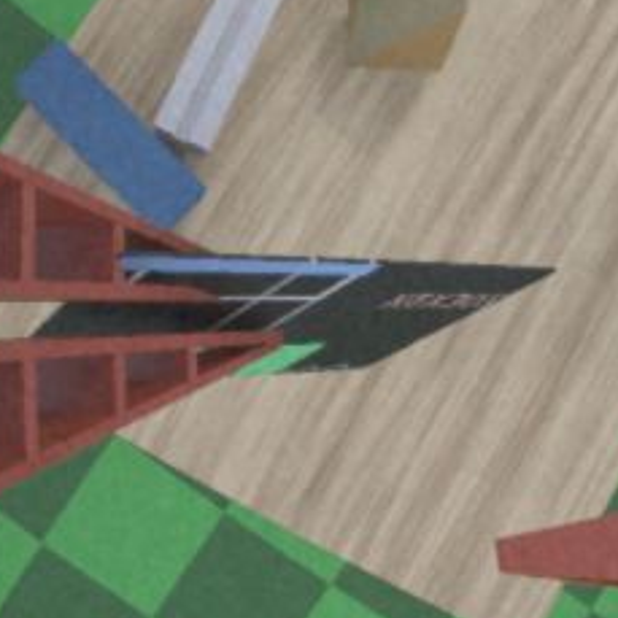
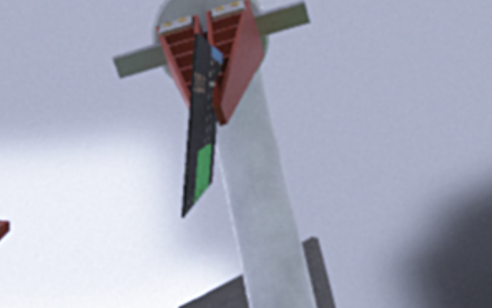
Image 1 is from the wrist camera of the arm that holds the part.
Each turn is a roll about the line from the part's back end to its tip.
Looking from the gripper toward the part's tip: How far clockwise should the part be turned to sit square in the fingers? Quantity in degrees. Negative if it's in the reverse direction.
20.1
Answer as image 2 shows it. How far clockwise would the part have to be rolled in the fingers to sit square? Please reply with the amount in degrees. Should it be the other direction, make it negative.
-20.1
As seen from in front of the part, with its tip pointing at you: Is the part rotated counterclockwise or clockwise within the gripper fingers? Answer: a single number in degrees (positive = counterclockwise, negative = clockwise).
-20.1
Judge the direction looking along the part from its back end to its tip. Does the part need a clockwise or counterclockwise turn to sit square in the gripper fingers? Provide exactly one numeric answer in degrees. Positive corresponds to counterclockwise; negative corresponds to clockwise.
-20.1
